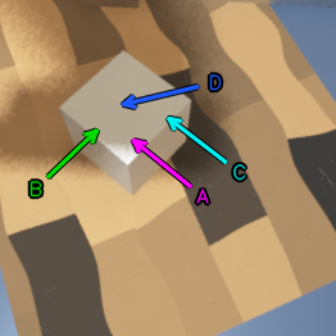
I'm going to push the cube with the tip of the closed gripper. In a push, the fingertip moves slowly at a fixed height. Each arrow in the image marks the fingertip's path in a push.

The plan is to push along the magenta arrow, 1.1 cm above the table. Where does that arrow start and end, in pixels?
From [189, 185] to [134, 140]

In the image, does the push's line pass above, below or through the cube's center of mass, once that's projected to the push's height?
Through it

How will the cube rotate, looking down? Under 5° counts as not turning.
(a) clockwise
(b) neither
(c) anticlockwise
b
